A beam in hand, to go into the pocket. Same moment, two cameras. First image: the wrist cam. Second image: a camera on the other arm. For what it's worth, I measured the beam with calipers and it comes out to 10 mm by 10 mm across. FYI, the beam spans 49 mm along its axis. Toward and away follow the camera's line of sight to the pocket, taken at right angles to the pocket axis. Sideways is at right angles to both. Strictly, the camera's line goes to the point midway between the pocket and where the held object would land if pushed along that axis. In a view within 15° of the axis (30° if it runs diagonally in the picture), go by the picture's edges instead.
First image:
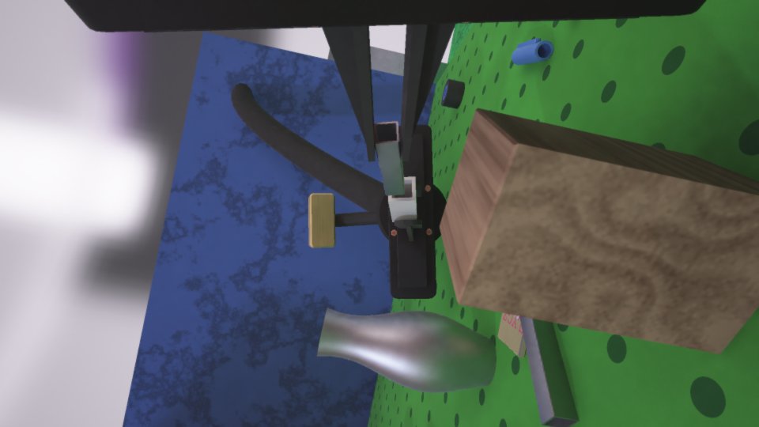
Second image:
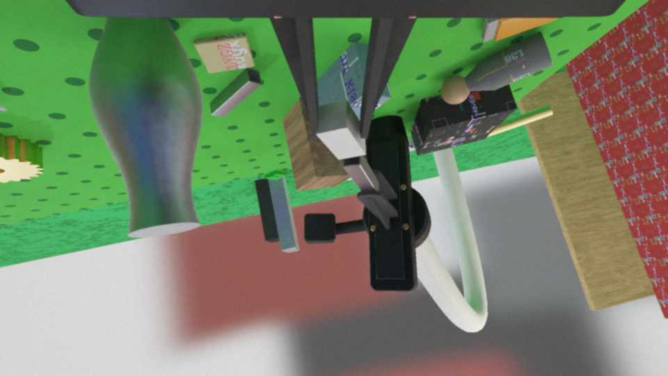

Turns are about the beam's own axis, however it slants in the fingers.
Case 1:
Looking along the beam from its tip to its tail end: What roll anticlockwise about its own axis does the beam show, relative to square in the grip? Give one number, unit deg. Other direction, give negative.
0
